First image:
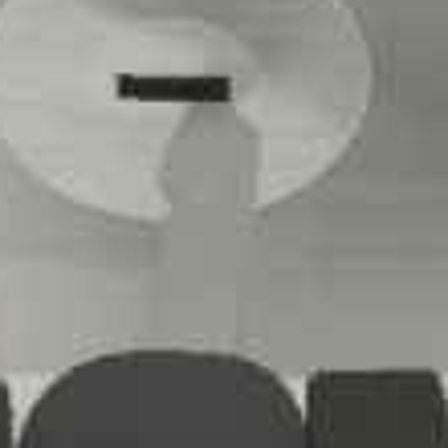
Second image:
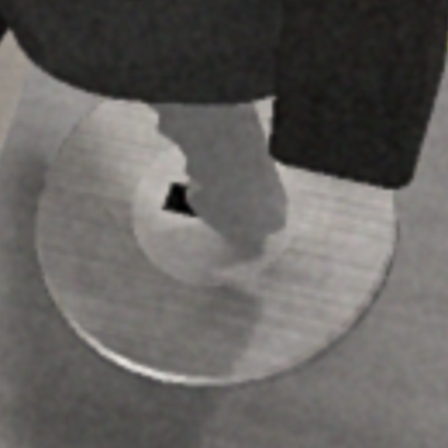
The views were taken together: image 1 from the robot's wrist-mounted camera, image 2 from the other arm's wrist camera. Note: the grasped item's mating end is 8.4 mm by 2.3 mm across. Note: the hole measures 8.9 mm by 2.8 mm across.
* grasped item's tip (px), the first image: (210, 110)
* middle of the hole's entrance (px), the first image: (173, 87)
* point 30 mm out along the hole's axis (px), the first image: (165, 384)
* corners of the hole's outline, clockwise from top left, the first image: (116, 73), (230, 75), (230, 101), (117, 100)
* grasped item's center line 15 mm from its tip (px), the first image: (190, 261)
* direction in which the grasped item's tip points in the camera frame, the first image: [0.10, -0.82, 0.56]
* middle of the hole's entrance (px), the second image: (216, 206)
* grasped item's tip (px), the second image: (243, 228)
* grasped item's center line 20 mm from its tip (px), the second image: (196, 112)
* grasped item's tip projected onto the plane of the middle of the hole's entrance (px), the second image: (243, 232)
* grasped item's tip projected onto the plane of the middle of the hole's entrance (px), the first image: (210, 104)
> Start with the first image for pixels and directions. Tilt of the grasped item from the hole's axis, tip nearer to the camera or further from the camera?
nearer
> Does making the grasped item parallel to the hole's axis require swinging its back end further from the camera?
no
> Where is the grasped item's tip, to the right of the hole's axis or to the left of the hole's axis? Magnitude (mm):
2.9 mm right
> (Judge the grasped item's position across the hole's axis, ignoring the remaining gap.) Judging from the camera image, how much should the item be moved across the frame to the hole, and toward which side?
2.9 mm toward the left
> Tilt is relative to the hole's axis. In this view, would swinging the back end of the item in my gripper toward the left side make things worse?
Yes
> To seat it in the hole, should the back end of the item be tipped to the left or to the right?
right
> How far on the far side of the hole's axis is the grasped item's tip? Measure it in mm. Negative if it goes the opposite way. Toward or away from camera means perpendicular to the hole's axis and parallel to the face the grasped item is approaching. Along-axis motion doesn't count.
1.7
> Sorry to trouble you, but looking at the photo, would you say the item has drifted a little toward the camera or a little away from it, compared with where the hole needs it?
away
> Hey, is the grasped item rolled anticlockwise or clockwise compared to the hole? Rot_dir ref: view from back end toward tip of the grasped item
anticlockwise
